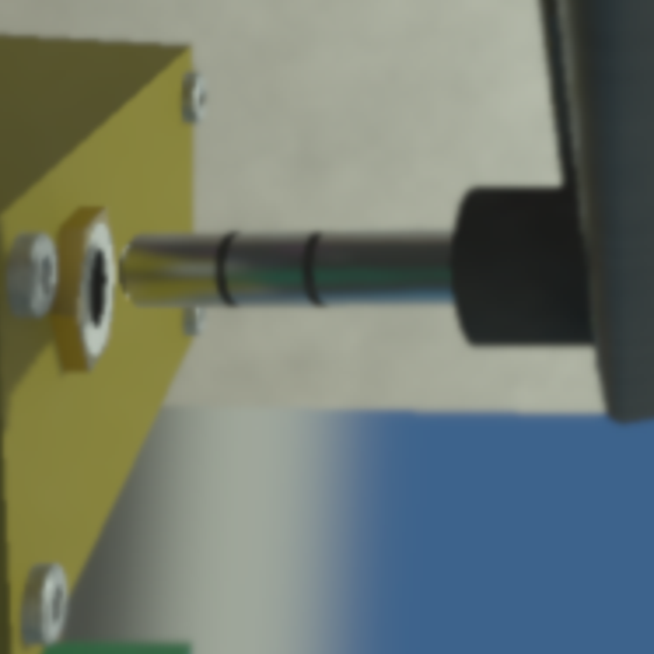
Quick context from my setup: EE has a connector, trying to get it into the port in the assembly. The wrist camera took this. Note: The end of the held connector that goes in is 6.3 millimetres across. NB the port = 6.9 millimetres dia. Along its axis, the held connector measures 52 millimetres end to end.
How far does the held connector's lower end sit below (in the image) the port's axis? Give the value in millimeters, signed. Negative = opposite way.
-2
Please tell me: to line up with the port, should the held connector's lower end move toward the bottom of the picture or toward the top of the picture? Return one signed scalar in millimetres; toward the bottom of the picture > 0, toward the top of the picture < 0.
2
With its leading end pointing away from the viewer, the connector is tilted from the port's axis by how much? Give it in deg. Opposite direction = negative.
19
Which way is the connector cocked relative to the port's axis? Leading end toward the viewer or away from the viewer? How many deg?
19° away
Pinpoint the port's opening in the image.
x=98, y=288
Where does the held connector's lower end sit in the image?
x=132, y=270
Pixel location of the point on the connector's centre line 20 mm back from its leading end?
x=358, y=268
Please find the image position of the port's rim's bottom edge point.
x=96, y=329
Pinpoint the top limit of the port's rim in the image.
x=99, y=248
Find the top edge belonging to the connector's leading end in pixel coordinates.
x=132, y=244
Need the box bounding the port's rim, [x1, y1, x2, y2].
[88, 248, 107, 329]
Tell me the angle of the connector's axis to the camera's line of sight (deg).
60
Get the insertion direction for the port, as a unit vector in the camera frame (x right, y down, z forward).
[-0.98, -0.04, -0.17]
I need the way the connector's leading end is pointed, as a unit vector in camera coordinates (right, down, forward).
[-0.99, 0.01, 0.16]
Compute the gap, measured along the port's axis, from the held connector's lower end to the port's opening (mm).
3
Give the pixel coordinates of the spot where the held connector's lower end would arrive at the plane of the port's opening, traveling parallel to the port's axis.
x=97, y=269
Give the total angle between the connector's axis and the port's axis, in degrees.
19
